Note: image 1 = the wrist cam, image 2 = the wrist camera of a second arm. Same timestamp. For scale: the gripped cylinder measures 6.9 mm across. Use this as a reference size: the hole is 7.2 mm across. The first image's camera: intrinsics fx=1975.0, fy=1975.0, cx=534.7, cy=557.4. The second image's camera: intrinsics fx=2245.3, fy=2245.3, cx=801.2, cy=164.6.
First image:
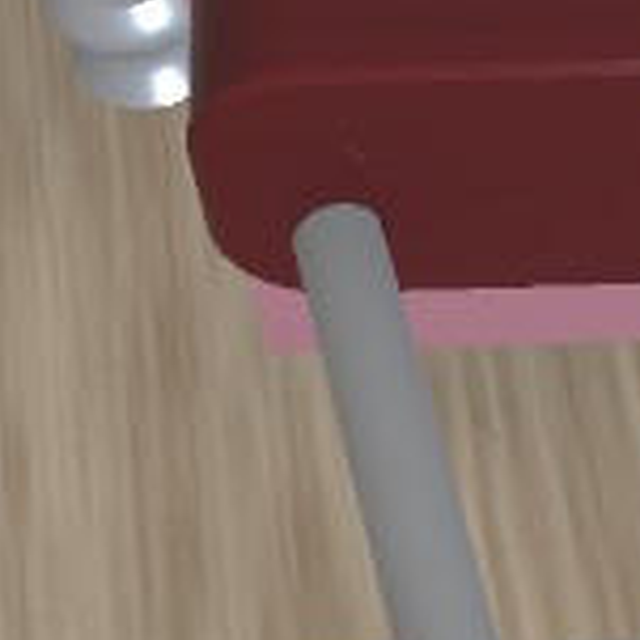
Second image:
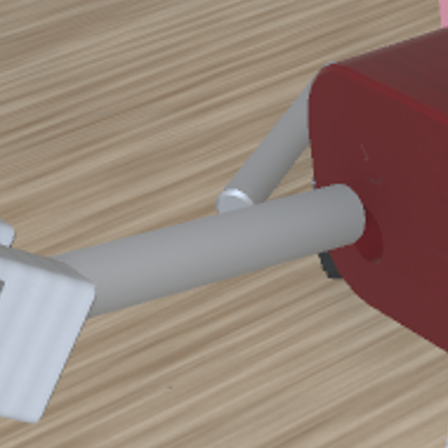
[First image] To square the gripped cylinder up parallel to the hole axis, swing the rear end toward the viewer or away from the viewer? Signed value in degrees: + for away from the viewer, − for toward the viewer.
12
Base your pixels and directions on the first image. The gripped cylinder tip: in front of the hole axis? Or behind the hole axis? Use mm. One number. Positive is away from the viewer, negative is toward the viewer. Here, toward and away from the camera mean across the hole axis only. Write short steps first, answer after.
The first image: leading end at (335, 230), hole at (342, 231)
The second image: leading end at (347, 212), hole at (365, 233)
Let g be the gap along the axis, d the offset away from the first image's camera, and s the offset to the right in the first image
s ≈ -0.5 mm
In the first image it looks -0.1 mm out along the axis: 0.85 g + 0.53 d = -0.1
In the second image it looks -2.8 mm across the axis (down is positive): 0.83 d + 0.56 s = -2.8
Solving: g = 1.8 mm, d = -3.0 mm
=> -3.0
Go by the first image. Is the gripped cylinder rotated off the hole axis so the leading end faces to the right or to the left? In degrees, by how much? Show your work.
Leading end at (335, 230)
30 mm back along its center line: (420, 545)
If it were straight, that would be at (338, 594)
The difference has a component of 80.5 px to the right
At about 14.43 px/mm, that's 80.5 / 14.43 = 5.6 mm
Its rear end leans asin(5.6 / 30) = 11° that way, so its leading end points to the left
=> left, 11 deg
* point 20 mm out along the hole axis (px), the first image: (344, 462)
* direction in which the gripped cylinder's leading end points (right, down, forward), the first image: [-0.25, -0.81, 0.54]
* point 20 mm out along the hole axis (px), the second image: (207, 293)
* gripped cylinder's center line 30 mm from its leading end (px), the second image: (131, 271)
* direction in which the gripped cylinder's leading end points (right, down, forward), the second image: [0.56, -0.18, 0.81]
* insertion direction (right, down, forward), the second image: [0.73, -0.30, 0.62]
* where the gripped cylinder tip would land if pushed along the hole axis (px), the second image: (361, 207)
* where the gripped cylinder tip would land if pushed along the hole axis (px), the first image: (335, 210)
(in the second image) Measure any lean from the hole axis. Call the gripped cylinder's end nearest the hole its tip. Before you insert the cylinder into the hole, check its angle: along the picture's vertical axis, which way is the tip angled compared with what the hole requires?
Down
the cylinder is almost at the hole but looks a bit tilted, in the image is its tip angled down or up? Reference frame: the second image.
its tip is angled down.
